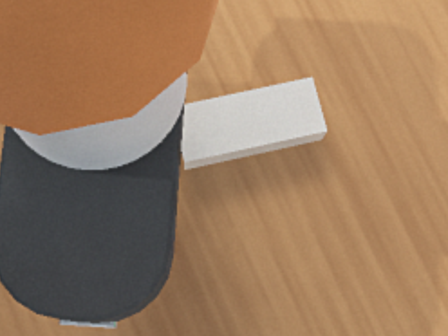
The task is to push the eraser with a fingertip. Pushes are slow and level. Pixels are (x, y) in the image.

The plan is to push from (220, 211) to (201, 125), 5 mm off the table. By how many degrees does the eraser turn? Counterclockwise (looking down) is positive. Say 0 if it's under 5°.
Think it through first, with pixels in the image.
In the image, it goes mostly up.
The center of mass is at (248, 123).
The push's line passes left of the center of mass.
Pushing up, left of the center of mass, turns it clockwise.
Answer: -42
